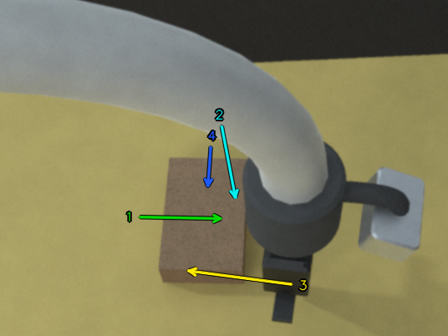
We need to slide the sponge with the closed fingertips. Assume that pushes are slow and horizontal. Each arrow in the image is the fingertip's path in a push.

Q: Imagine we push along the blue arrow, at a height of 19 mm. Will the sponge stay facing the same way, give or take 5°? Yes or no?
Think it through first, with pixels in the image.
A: The push goes from (210, 147) to (207, 185).
In the image, it goes mostly down.
The center of mass is at (205, 219).
The push's line passes through the center of mass.
Pushing down, through the center of mass, slides it with almost no turn.
Answer: Yes
